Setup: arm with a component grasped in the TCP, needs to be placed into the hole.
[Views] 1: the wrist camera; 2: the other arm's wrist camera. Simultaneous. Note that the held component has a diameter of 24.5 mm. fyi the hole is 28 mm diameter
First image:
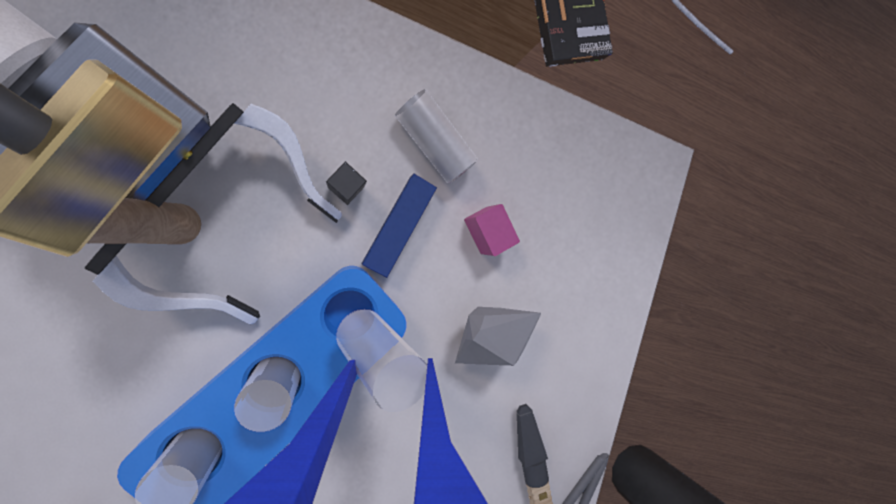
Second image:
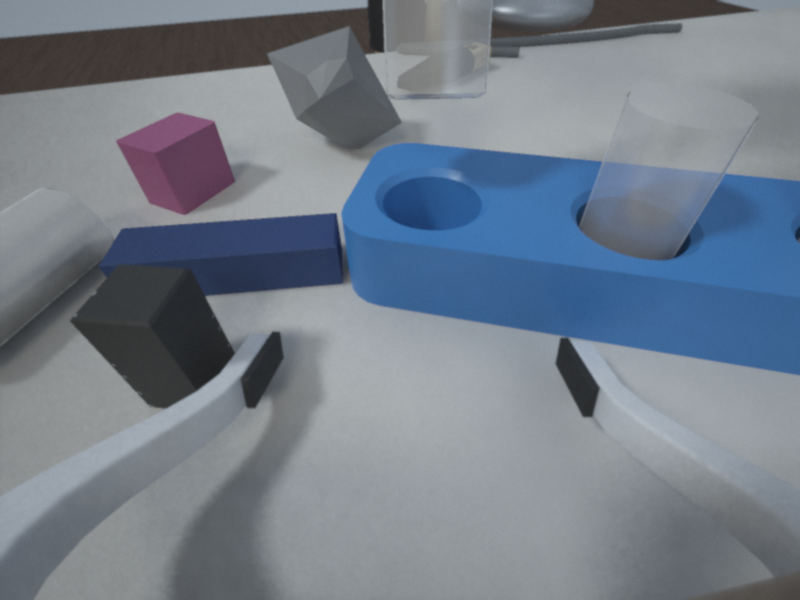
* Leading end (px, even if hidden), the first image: [360, 331]
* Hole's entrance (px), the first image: [349, 315]
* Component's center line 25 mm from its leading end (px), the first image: [377, 353]
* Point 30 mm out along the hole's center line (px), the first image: [350, 328]
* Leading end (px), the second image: [436, 98]
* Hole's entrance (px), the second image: [432, 195]
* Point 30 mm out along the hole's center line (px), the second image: [437, 79]
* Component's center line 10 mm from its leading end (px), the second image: [436, 50]
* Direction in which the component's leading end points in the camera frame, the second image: [0.02, 0.89, 0.46]
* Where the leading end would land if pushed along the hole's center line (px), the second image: [432, 184]
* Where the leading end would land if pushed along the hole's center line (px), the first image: [358, 321]
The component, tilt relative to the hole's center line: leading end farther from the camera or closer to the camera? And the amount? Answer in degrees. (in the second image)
19° closer
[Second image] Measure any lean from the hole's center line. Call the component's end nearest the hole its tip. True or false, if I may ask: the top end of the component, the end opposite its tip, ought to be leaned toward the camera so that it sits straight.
True
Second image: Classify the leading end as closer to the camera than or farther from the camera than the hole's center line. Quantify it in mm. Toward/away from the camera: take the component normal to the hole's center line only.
6 mm farther
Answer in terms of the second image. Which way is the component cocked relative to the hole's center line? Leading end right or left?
Right
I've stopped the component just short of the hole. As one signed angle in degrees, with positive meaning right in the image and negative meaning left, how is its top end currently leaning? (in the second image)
-2°
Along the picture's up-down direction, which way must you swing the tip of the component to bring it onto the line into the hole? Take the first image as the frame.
Downward
